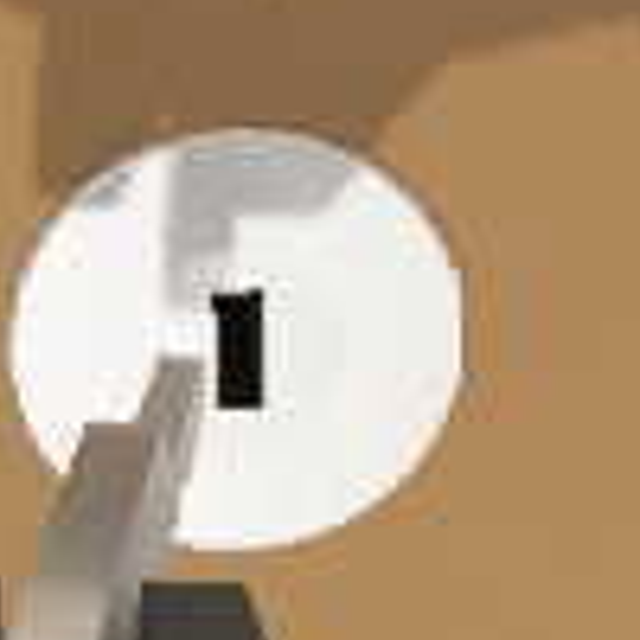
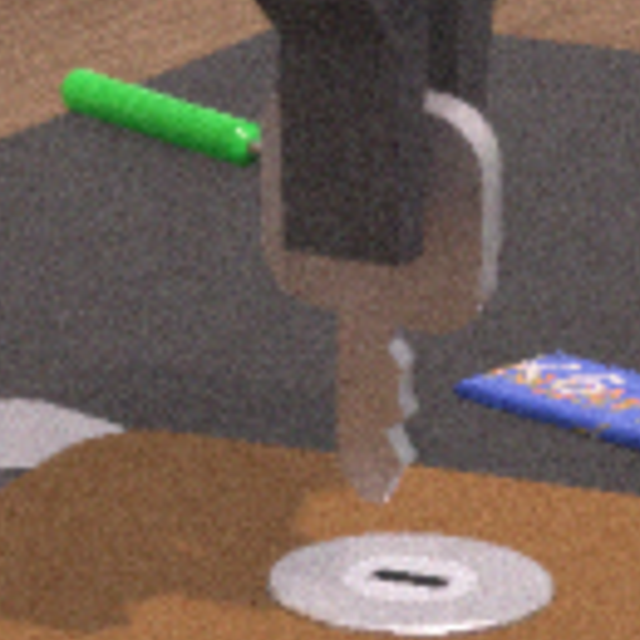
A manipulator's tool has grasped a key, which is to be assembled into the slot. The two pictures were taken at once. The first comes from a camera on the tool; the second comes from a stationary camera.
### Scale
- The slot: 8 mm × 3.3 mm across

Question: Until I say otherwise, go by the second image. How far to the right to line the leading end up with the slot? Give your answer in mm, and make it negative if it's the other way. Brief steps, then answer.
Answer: Leading end at (378, 495), slot at (409, 578)
Gap along the axis ≈ 9.7 mm
Pushed straight in, it lands at (375, 588)
Its miss has a component of 34.0 px to the left
Scale that way ≈ 10.1 px/mm
Offset = 34.0 / 10.1 = 3.4 mm
Final answer: 3.4
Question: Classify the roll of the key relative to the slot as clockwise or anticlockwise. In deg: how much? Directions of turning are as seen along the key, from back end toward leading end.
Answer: clockwise, 5 degrees
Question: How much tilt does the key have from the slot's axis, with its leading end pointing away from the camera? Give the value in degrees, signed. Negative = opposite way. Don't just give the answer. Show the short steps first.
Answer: If it were straight, the key would be seen about 72° from end-on
It's seen about 58° from end-on
Its back end leans 72 - 58 = 14° nearer to the camera, so its leading end points further from the camera
Final answer: 14
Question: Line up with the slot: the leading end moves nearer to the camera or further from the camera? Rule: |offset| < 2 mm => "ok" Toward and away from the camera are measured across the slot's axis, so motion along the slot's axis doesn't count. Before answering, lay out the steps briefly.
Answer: The second image: leading end at (378, 495), slot at (409, 578)
The first image: leading end at (184, 387), slot at (239, 350)
Let g be the gap along the axis, d the offset away from the second image's camera, and s the offset to the right in the second image
s ≈ -3.4 mm
In the second image it looks 8.1 mm out along the axis: 0.94 g + 0.33 d = 8.1
In the first image it looks -3.6 mm across the axis (right is positive): 0.99 d + 0.16 s = -3.6
Solving: g = 9.7 mm, d = -3.1 mm
Final answer: further
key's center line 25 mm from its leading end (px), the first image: (109, 625)
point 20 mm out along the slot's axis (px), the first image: (274, 497)
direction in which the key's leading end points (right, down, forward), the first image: [0.23, -0.59, 0.77]
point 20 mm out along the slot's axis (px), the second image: (415, 385)
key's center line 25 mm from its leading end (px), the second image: (378, 270)
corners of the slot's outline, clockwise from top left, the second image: (366, 578), (378, 568), (453, 579), (441, 589)
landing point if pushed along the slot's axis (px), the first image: (172, 322)
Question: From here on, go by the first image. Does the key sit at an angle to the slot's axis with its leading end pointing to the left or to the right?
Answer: right
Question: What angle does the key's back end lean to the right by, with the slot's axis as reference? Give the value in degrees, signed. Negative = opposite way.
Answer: -13
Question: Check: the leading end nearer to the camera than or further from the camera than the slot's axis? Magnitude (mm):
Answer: nearer, 2.7 mm
